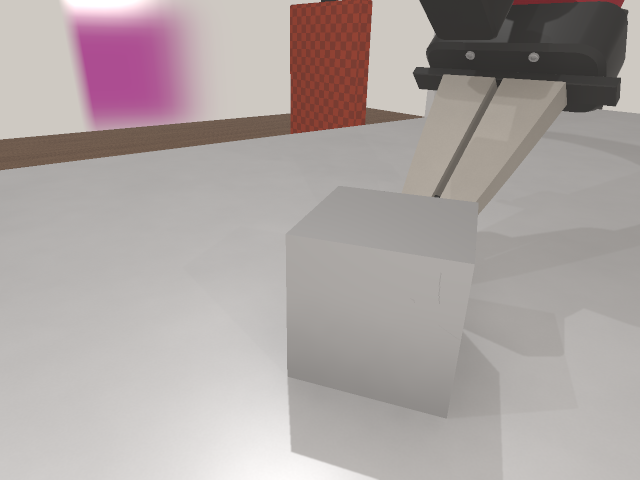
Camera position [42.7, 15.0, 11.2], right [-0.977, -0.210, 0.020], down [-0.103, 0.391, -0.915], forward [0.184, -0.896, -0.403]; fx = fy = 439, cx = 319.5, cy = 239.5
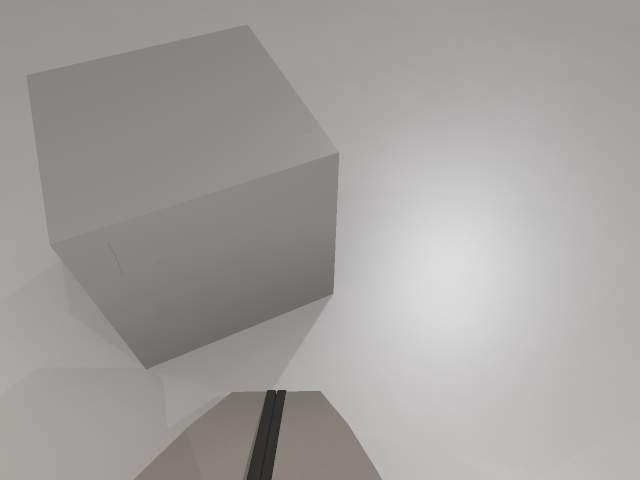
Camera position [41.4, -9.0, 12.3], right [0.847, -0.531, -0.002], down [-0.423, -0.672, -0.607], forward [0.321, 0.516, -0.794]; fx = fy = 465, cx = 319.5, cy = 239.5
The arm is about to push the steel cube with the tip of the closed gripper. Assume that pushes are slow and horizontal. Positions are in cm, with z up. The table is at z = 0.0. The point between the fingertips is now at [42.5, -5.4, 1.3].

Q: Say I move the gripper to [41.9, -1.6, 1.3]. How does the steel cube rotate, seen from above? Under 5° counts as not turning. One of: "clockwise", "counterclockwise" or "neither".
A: clockwise
